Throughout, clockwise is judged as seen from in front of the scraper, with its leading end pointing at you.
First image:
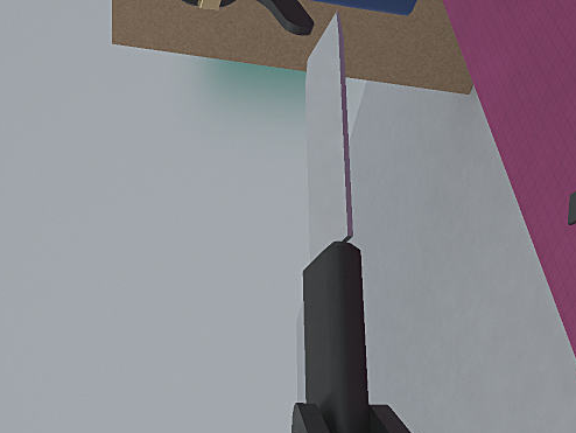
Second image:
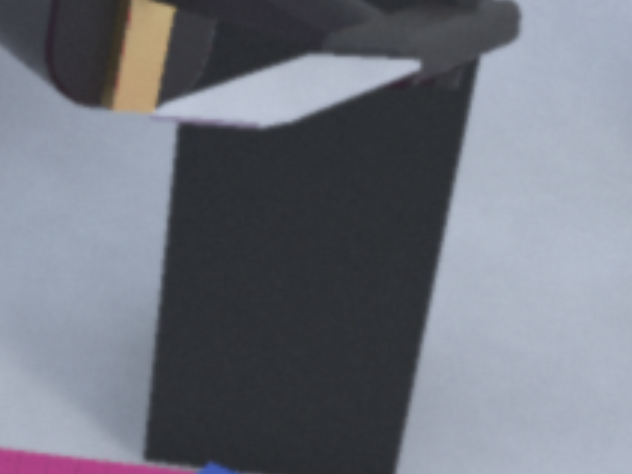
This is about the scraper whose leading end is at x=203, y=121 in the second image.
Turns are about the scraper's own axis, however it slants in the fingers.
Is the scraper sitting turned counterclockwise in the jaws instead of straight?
yes
